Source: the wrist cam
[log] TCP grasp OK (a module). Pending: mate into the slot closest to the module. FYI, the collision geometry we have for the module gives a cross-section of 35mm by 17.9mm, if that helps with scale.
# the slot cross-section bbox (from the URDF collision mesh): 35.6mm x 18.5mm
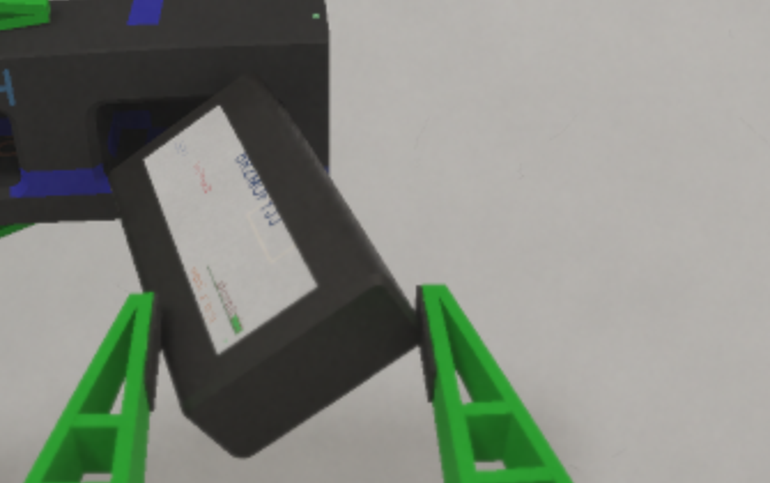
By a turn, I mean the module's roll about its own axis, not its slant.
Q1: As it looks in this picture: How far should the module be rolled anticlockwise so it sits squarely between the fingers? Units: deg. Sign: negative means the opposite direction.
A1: -30

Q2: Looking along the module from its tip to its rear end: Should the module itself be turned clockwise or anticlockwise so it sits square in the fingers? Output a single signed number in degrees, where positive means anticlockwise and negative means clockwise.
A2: +30

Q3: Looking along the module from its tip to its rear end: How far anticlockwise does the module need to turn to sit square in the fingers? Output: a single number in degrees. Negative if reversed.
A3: +30
